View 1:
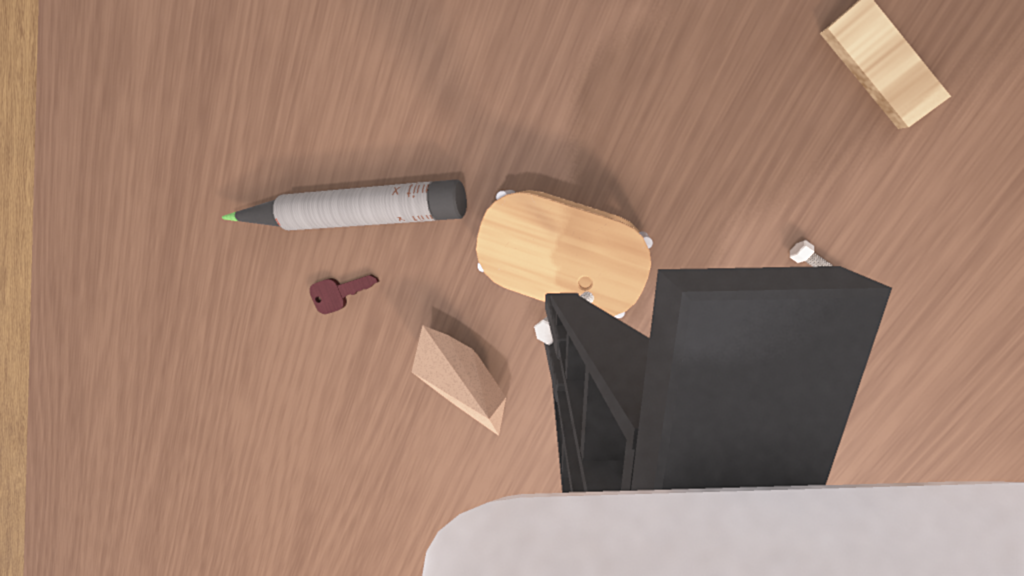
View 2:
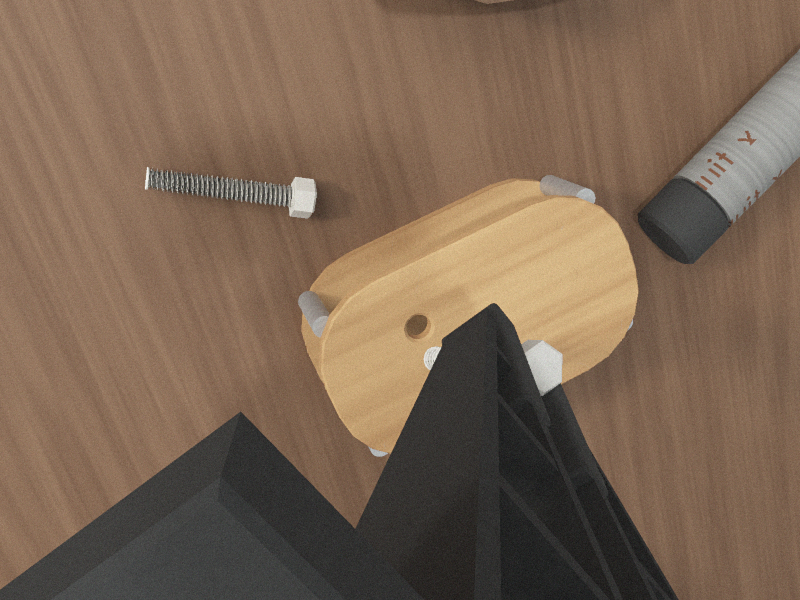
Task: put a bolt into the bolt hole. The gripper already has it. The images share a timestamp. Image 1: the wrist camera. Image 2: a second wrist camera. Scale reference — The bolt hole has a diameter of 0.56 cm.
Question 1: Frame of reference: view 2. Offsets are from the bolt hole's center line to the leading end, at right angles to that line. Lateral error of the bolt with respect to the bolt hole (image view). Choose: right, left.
Left

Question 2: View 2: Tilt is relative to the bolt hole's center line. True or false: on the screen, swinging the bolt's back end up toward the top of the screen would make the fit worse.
True

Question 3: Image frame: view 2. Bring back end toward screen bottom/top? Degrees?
Toward screen bottom, 17°

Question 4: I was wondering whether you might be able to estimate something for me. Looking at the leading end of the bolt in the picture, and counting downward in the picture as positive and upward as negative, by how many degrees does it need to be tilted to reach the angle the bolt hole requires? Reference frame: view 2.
-17°

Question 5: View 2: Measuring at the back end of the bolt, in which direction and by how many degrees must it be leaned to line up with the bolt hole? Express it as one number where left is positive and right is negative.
+12°

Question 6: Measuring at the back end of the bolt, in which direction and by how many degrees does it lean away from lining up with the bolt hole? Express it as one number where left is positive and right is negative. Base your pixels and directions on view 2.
-12°

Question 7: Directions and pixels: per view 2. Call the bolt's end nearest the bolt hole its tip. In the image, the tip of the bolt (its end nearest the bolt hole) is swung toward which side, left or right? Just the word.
left
